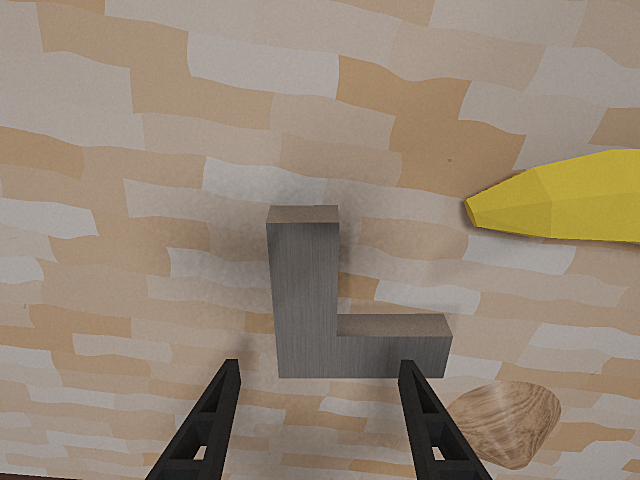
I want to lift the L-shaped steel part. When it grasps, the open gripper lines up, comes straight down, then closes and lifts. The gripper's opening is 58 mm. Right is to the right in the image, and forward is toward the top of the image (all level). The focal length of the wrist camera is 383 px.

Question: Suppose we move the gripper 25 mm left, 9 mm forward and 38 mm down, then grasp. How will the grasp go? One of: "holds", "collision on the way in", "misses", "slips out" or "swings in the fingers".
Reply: collision on the way in
